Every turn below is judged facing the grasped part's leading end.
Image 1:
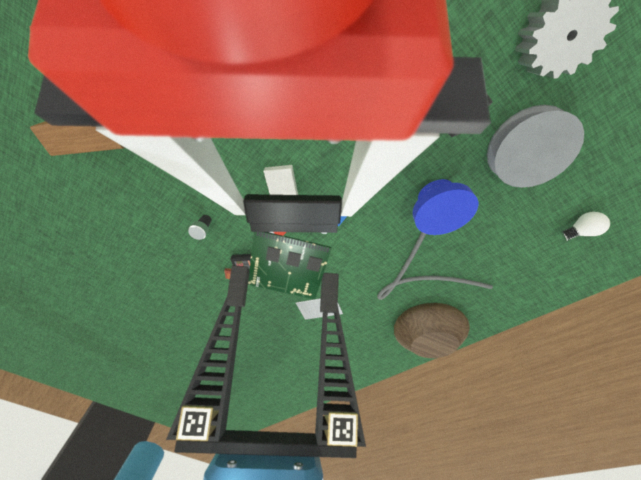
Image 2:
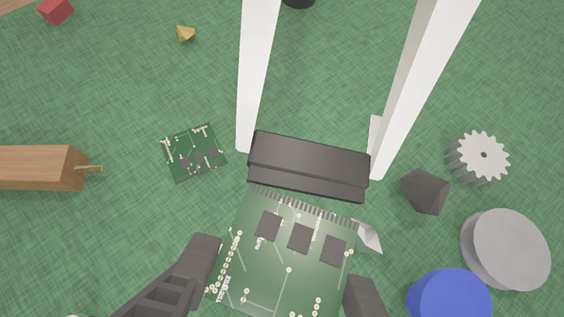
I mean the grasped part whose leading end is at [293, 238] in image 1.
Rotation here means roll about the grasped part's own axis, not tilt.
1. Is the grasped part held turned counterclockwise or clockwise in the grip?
Clockwise
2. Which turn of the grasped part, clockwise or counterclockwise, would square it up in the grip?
Counterclockwise
